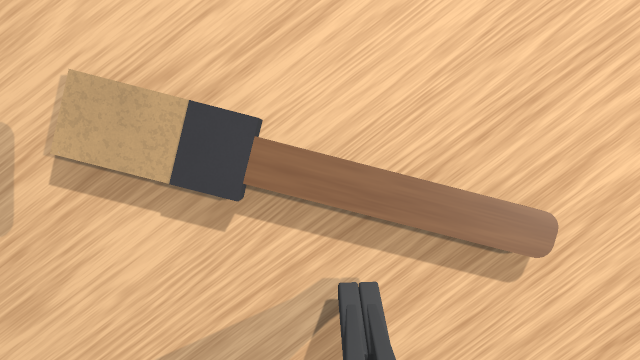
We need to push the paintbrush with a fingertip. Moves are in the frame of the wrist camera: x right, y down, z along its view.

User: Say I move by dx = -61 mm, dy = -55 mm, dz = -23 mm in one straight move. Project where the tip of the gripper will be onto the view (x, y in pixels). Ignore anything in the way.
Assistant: (183, 143)

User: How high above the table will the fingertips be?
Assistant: 26 mm

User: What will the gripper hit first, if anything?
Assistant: Nothing

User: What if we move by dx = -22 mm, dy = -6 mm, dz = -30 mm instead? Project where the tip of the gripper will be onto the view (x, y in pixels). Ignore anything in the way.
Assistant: (296, 292)

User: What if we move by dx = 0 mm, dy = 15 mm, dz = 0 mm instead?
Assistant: (359, 329)
